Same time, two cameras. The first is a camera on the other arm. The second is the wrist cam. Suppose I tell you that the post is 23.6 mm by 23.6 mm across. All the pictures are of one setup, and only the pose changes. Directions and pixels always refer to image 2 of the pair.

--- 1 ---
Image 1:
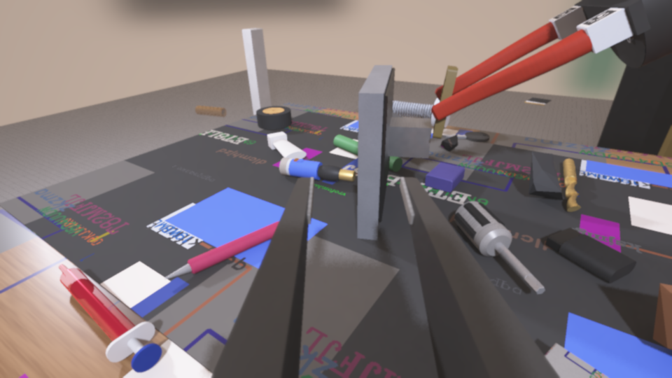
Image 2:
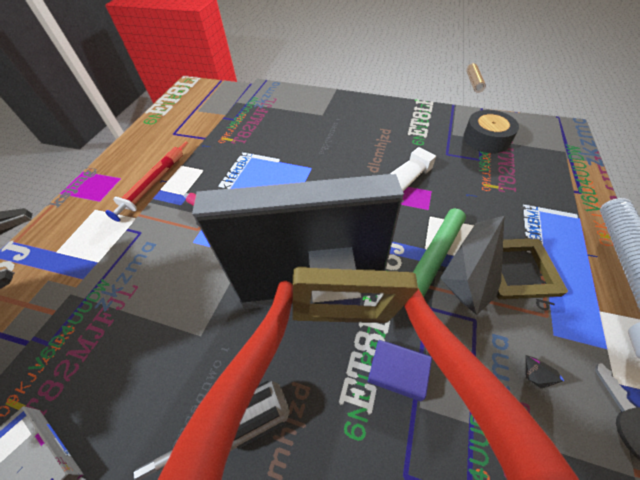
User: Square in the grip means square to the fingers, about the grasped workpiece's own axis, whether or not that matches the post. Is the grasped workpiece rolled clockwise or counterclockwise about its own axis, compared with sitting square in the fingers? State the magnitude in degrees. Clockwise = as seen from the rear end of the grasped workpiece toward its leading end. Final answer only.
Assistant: clockwise, 7°
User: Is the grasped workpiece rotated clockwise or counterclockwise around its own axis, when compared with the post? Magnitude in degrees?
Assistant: clockwise, 7°
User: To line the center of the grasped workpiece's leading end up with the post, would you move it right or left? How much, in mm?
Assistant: left, 6.0 mm
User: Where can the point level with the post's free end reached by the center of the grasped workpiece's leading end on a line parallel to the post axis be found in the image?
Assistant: (345,282)

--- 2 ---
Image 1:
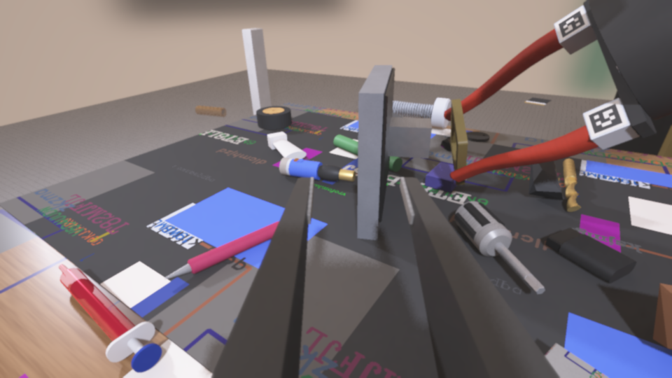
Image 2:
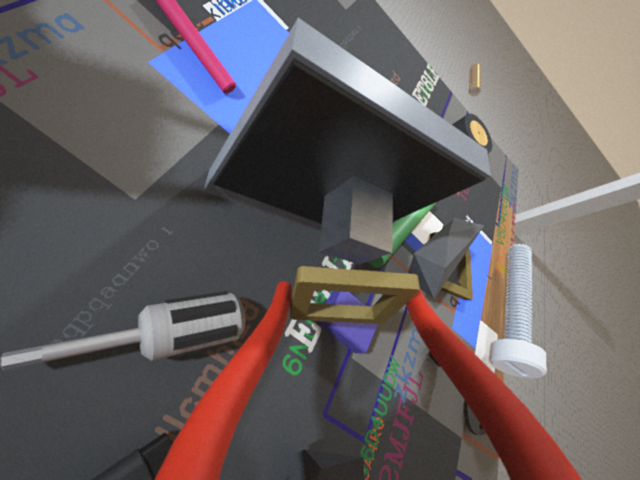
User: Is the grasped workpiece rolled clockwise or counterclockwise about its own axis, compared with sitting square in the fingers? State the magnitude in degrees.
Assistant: clockwise, 11°
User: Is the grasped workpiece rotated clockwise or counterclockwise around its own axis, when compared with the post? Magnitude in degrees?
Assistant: counterclockwise, 25°
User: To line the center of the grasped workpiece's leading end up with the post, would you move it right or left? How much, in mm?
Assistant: right, 2.3 mm
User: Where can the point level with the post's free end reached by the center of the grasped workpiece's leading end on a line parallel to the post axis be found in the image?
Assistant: (349,253)

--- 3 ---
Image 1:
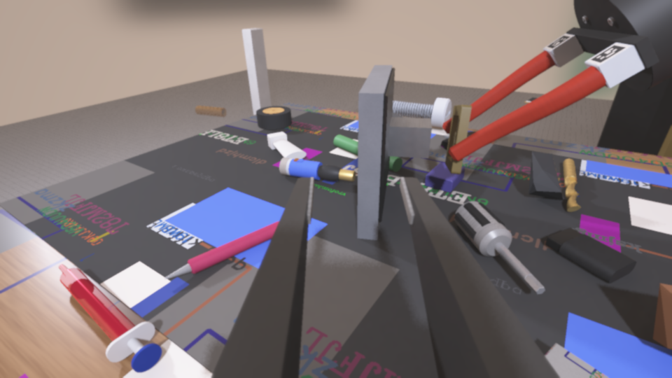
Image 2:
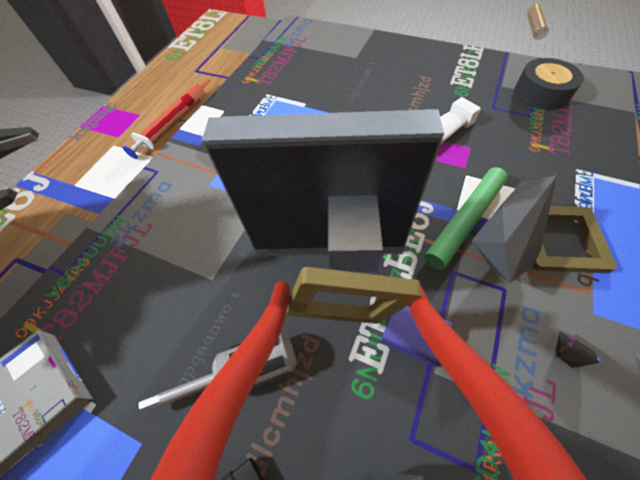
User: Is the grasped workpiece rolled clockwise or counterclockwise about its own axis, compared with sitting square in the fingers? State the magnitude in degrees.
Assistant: clockwise, 14°
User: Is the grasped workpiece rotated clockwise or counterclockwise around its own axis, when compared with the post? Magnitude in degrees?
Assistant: clockwise, 15°
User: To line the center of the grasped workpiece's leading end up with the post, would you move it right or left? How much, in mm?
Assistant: right, 4.1 mm
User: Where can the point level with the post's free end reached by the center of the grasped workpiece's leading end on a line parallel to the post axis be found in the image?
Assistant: (345,259)

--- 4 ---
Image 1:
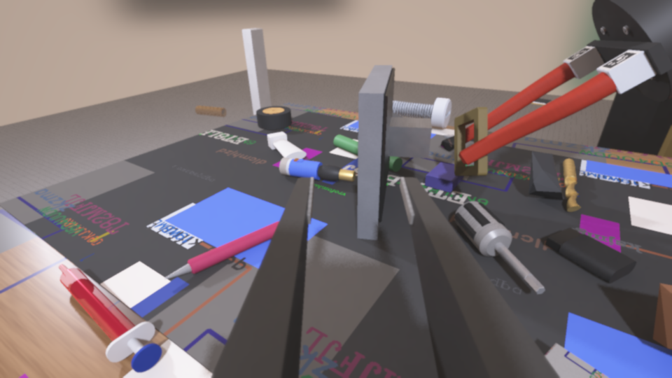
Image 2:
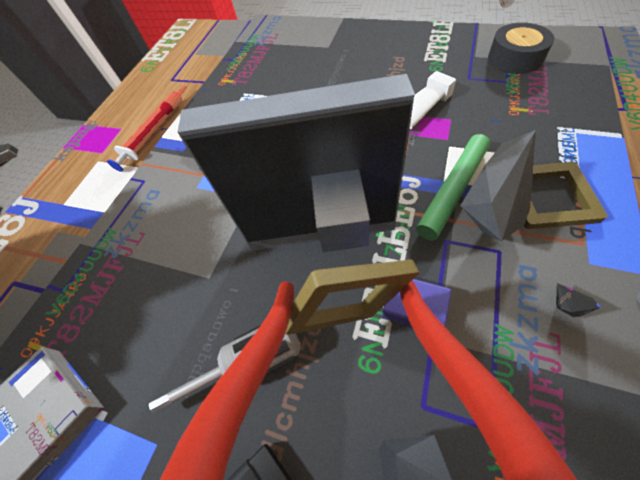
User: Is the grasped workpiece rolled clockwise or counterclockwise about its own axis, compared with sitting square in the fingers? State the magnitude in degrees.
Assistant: clockwise, 22°
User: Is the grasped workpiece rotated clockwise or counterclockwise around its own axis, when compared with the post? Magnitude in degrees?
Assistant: clockwise, 26°
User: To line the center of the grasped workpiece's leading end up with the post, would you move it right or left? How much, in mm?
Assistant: right, 3.5 mm
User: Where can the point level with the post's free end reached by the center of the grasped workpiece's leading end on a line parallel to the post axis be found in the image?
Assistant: (337,241)
